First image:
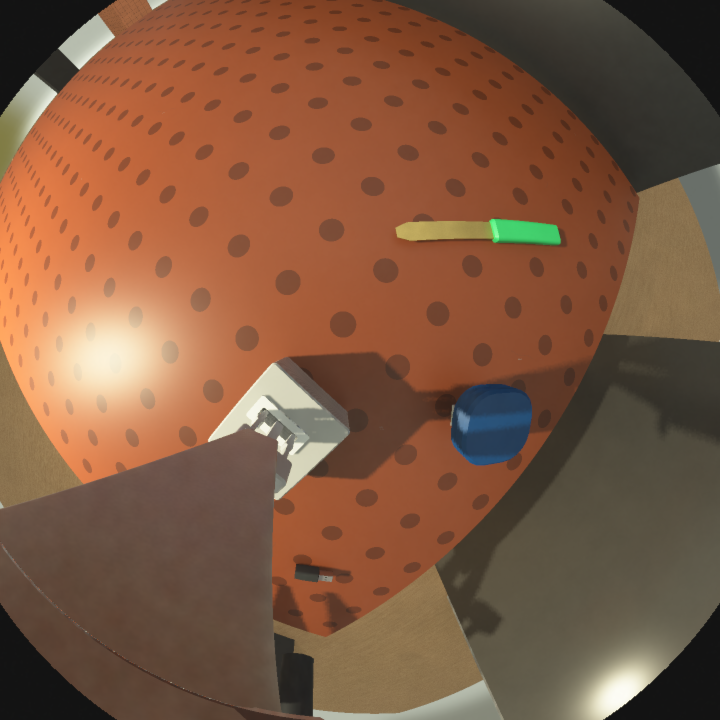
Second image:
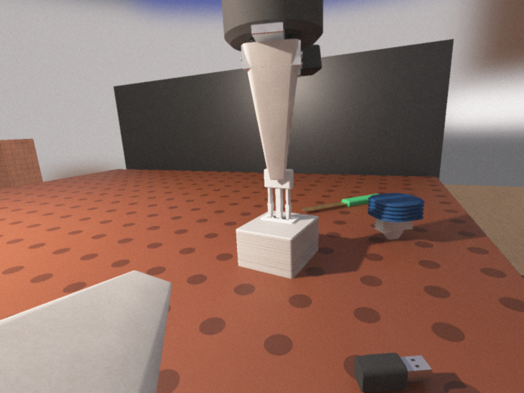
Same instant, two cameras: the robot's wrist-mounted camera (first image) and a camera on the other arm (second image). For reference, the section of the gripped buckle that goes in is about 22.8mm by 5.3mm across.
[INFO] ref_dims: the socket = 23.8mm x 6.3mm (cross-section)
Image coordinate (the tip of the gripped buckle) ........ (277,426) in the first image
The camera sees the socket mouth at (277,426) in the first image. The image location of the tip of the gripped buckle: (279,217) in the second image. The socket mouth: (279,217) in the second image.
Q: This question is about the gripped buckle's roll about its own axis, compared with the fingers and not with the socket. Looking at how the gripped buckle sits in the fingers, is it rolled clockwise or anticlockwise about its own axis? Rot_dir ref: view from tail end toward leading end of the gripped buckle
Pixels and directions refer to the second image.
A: Clockwise
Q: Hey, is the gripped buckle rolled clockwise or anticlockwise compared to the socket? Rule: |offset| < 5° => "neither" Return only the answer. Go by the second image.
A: neither
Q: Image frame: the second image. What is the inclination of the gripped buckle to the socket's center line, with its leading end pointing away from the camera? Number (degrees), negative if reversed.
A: 0
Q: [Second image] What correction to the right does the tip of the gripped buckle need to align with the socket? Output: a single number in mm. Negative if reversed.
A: -0.1
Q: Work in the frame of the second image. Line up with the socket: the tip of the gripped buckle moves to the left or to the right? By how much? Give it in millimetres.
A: 0.1 mm left
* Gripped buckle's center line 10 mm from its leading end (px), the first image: (273,433)
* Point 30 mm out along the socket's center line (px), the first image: (262,450)
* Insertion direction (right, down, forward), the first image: [-0.08, -0.10, 0.99]
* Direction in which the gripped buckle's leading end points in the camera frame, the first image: [-0.09, -0.10, 0.99]
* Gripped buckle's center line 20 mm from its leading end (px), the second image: (279,196)
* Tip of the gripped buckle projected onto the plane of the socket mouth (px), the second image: (279,217)
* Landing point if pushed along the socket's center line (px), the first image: (277,426)
